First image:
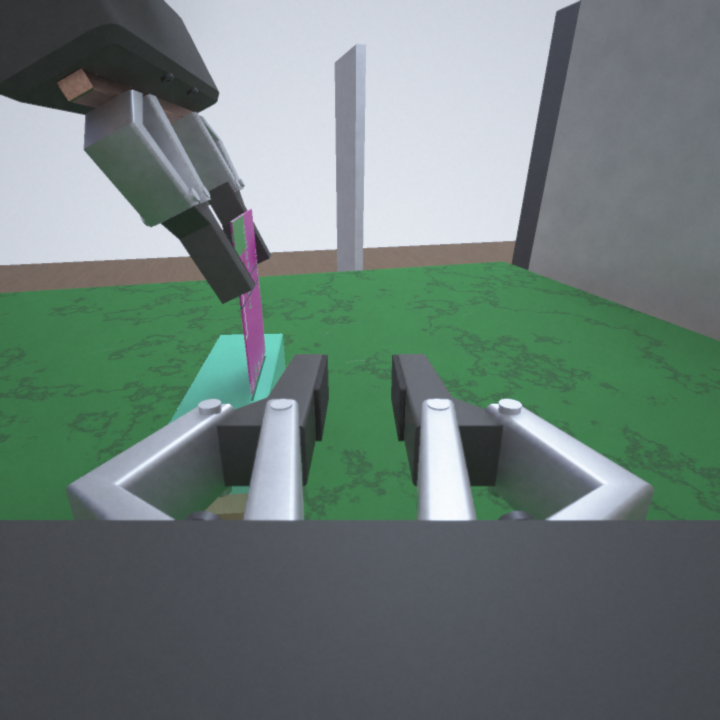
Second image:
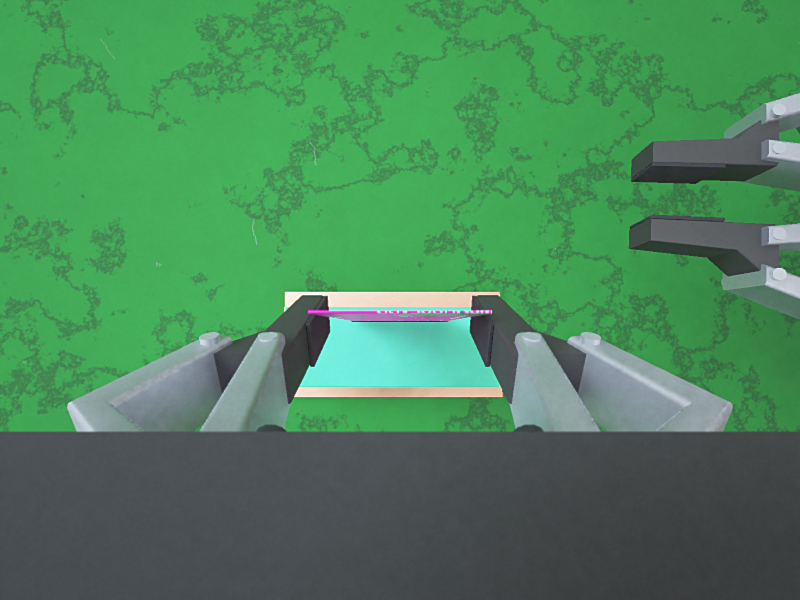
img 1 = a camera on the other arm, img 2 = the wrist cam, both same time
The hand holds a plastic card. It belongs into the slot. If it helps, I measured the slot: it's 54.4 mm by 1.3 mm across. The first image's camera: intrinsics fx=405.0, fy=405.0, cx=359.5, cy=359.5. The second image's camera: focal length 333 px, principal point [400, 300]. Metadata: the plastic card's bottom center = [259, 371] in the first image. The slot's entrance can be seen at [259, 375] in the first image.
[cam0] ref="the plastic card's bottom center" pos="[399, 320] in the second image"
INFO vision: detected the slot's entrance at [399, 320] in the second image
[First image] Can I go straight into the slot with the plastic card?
Yes. It's lined up and straight, so push it straight in.
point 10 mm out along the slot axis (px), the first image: [257, 360]
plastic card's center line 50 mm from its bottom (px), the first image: [250, 286]
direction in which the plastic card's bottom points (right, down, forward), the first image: [-0.01, 0.90, 0.44]
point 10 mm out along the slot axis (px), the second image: [400, 320]
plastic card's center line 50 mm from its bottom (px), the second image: [399, 316]
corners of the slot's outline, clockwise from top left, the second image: [353, 319], [446, 319], [446, 321], [353, 321]
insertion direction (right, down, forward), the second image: [-0.01, 0.08, 1.00]
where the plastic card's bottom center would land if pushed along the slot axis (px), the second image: [399, 320]
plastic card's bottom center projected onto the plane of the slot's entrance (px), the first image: [259, 375]
